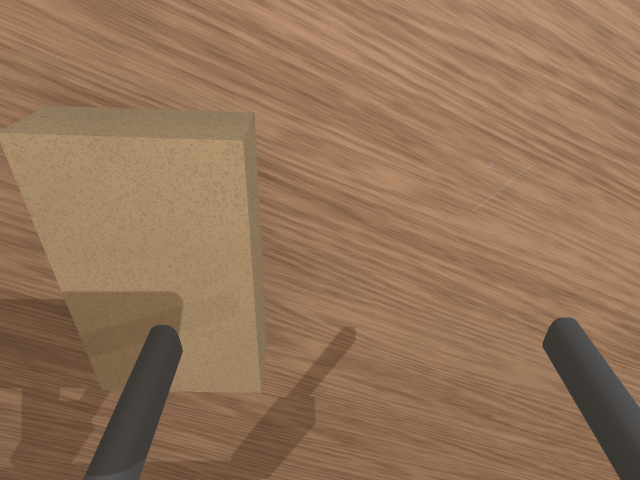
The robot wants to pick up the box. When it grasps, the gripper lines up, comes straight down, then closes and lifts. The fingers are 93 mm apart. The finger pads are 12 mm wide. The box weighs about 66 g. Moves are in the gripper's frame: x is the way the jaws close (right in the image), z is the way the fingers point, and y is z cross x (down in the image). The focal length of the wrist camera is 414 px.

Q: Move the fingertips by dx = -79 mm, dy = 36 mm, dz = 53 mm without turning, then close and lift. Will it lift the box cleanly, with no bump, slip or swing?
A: Yes.

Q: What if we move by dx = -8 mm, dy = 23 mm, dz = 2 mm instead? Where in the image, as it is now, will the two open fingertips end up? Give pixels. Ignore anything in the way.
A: (174, 386) and (490, 381)

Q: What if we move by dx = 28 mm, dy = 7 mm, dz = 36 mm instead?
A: (297, 269) and (572, 264)

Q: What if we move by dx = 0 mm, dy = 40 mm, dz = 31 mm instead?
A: (226, 350) and (475, 345)

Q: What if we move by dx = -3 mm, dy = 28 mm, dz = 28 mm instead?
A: (211, 333) and (475, 328)
